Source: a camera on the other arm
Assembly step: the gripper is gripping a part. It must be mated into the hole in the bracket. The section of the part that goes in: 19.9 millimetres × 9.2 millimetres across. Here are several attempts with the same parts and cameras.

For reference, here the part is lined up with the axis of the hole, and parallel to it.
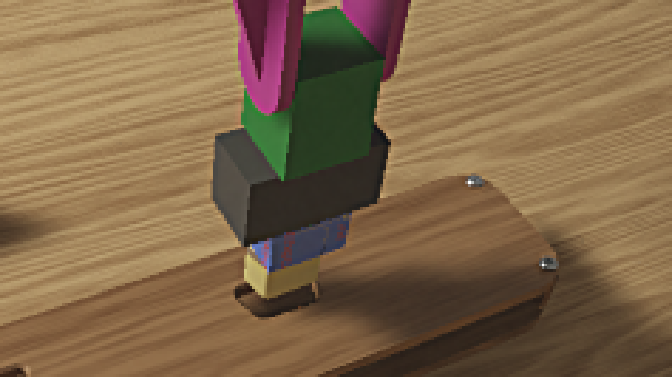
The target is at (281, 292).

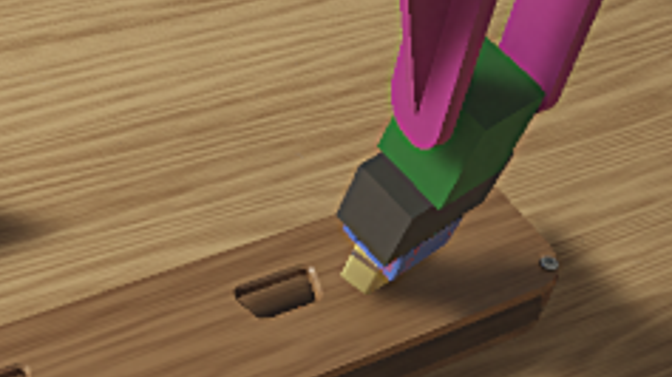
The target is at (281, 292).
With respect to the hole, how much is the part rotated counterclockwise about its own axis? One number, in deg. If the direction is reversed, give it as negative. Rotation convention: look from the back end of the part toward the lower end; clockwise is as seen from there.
14
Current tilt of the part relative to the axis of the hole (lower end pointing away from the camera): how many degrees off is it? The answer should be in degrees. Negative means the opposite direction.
6

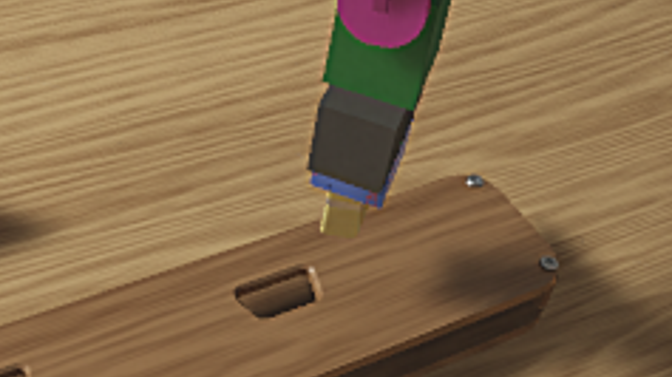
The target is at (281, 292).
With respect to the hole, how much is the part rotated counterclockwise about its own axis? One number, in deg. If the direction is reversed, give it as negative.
42
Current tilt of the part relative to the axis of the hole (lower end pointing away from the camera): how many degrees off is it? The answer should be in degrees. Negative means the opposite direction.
2

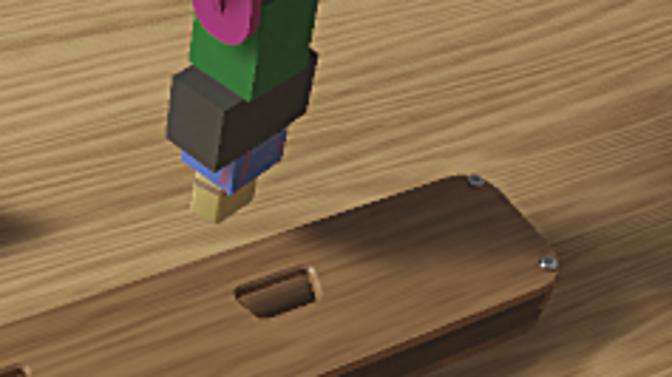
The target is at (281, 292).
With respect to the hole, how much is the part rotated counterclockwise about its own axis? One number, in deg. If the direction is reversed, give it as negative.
21
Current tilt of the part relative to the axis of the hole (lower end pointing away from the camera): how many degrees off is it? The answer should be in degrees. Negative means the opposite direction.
-2

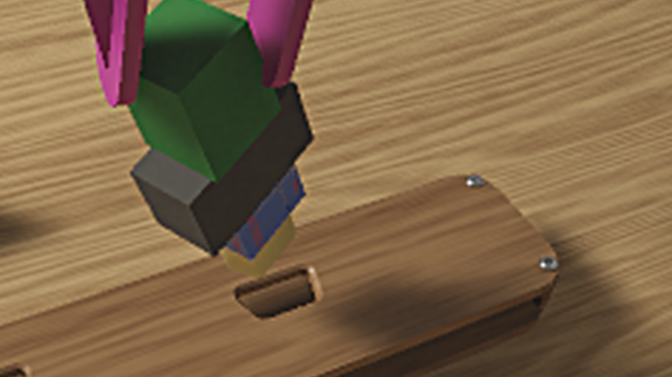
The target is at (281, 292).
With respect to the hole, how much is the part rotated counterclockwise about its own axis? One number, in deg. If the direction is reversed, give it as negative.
23
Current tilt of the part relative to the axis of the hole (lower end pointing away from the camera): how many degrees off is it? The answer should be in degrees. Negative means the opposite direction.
11
